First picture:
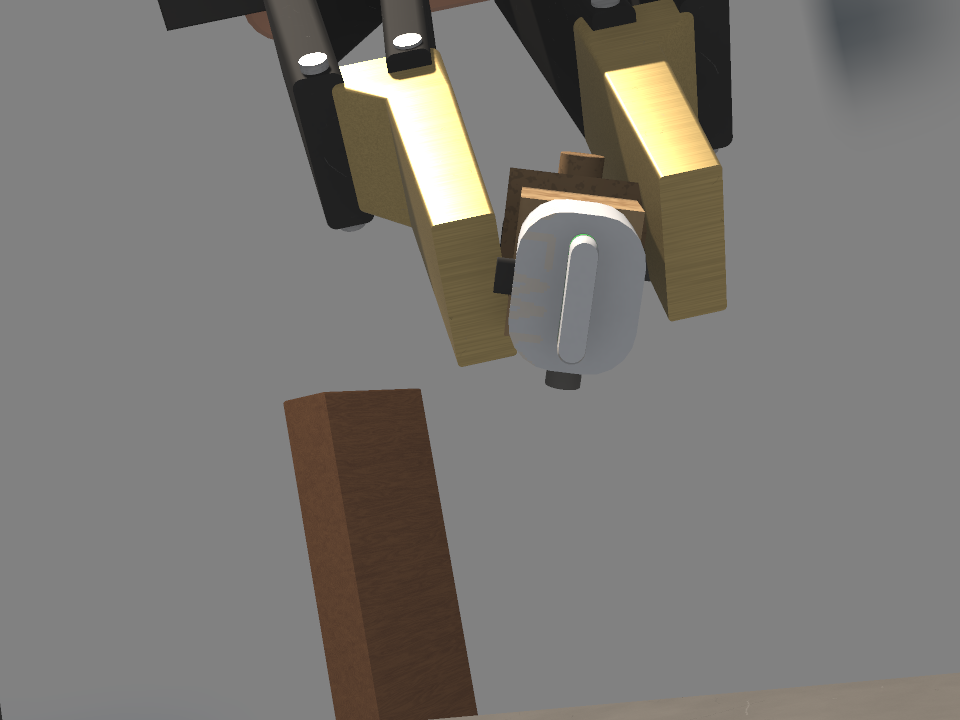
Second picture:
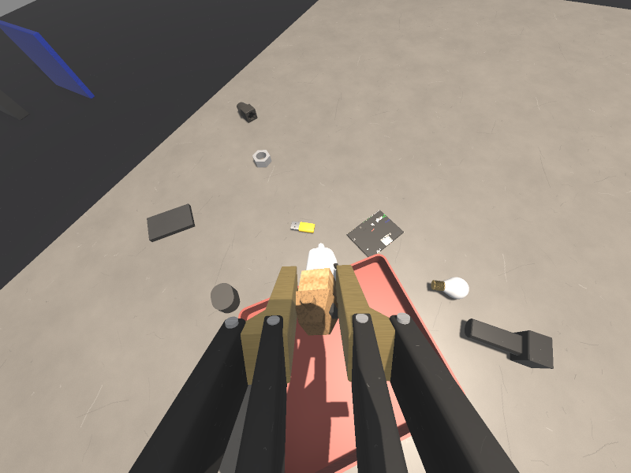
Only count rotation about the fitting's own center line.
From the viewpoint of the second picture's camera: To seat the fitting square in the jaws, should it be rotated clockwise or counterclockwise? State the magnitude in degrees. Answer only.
clockwise, 18°
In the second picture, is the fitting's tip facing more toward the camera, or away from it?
away
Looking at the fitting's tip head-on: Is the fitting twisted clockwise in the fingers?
yes
